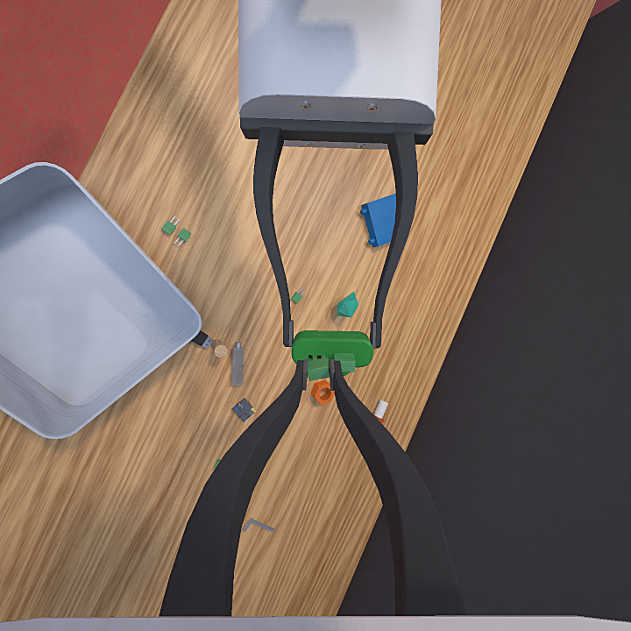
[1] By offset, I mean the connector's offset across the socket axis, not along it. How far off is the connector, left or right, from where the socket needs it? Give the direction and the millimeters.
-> 2.5 mm right
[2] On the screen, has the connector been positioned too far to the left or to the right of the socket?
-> It has been positioned too far to the right.
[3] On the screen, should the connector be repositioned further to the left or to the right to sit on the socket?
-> It should be repositioned further to the left.
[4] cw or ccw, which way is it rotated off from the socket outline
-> ccw
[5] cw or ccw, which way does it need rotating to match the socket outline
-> cw
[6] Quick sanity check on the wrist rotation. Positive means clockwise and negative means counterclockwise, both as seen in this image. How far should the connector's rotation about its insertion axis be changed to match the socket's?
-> 13°
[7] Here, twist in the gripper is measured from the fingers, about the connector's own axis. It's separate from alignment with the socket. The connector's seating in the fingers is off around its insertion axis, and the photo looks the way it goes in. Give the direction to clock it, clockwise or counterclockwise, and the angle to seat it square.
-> clockwise, 13°
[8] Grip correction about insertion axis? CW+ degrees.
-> +13°
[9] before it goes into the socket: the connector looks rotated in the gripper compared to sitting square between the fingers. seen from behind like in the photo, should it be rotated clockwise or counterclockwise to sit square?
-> clockwise
